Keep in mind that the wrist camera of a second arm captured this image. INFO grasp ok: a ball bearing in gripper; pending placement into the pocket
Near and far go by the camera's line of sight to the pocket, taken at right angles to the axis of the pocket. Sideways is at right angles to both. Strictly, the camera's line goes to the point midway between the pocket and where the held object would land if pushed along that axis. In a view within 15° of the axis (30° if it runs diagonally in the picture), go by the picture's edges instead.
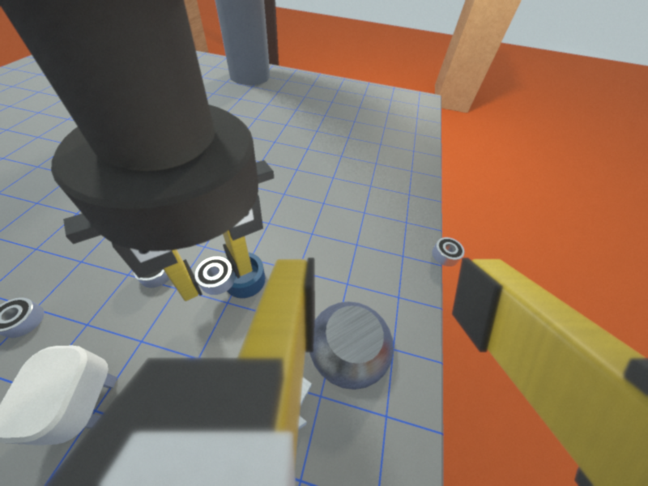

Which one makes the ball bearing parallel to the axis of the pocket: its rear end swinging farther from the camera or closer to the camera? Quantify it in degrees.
0°

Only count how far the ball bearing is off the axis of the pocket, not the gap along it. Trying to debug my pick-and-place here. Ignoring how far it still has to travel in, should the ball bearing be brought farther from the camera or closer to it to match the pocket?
Farther

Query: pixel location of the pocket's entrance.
(241, 269)

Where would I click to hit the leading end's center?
(217, 279)

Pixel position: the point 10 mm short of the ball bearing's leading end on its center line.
(213, 272)

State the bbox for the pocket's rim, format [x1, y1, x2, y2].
[224, 255, 258, 283]

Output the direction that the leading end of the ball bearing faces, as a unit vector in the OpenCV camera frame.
[-0.03, 0.59, 0.80]

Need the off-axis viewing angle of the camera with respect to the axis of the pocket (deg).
34

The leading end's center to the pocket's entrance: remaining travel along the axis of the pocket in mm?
5 mm

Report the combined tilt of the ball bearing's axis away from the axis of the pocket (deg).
2
